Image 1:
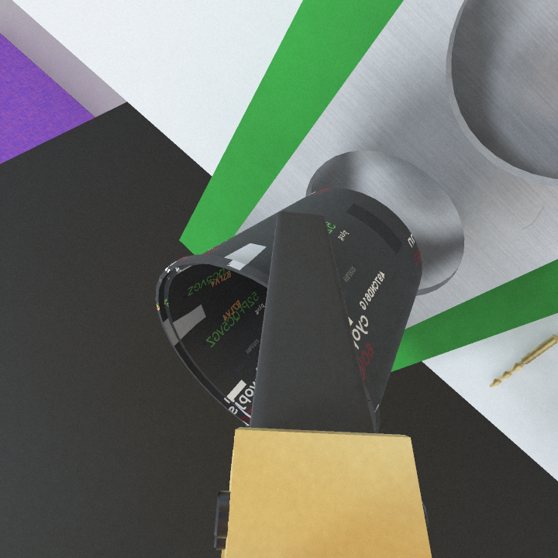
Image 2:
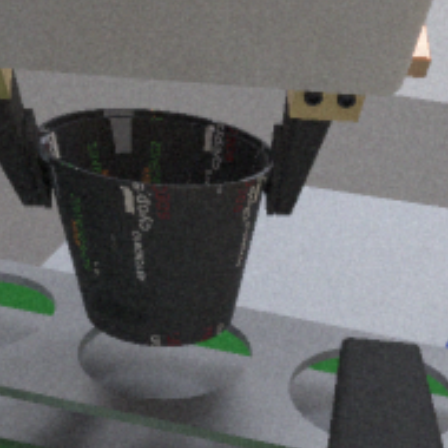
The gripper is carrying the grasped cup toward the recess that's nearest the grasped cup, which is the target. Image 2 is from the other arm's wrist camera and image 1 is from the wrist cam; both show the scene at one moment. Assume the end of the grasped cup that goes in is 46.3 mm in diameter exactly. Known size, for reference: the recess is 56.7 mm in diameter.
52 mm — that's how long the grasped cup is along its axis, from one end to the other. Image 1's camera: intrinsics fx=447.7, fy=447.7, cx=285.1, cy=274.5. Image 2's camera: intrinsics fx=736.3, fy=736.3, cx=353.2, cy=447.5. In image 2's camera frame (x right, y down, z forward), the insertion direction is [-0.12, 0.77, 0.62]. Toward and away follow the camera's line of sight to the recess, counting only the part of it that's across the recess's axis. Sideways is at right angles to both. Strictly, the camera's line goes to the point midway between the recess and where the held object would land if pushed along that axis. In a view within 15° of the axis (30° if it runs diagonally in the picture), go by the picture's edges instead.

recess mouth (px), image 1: (377, 230)
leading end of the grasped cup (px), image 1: (351, 254)
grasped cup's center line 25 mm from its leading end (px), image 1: (310, 301)
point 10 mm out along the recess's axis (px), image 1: (363, 247)
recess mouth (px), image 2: (166, 349)
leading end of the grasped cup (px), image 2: (160, 309)
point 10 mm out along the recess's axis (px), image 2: (165, 323)
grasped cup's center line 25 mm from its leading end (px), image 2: (160, 236)
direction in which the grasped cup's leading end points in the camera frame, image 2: [-0.15, 0.77, 0.61]
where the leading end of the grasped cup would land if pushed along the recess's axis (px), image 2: (162, 346)
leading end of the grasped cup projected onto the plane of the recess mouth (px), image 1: (370, 230)

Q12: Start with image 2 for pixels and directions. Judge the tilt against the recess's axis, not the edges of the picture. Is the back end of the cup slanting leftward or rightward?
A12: It slants rightward.

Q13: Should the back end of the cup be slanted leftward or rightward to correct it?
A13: It should be slanted leftward.

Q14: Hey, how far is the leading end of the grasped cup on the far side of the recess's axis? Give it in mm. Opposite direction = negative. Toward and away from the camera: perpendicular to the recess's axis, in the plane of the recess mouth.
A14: 2.1

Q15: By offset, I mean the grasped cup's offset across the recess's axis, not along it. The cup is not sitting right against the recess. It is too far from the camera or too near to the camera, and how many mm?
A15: Too far from the camera, by 2.1 mm.

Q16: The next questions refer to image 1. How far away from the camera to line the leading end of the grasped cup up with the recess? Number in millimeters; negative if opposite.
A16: -1.8

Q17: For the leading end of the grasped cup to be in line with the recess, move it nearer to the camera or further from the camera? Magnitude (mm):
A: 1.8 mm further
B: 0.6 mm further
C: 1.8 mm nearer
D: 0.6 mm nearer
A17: C
